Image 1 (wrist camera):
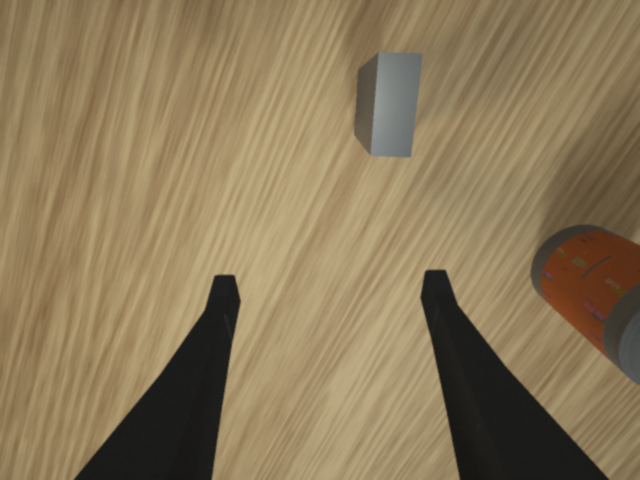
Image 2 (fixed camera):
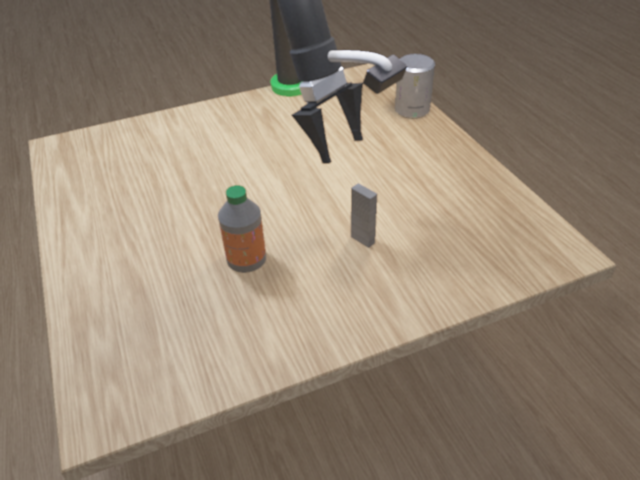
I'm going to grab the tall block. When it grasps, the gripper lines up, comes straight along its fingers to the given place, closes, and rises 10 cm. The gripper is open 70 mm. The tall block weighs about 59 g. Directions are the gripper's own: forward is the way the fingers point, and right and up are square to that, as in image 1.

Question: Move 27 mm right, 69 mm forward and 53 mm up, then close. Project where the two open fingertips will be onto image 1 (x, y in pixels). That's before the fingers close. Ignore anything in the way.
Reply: [304, 85] and [468, 79]

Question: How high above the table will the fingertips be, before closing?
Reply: 83 mm

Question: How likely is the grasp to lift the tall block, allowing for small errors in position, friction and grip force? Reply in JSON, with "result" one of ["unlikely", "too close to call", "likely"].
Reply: {"result": "likely"}

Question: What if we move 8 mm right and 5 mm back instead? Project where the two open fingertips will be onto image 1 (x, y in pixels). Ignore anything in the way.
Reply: [258, 297] and [446, 293]

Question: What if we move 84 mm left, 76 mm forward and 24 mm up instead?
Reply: [85, 147] and [225, 143]
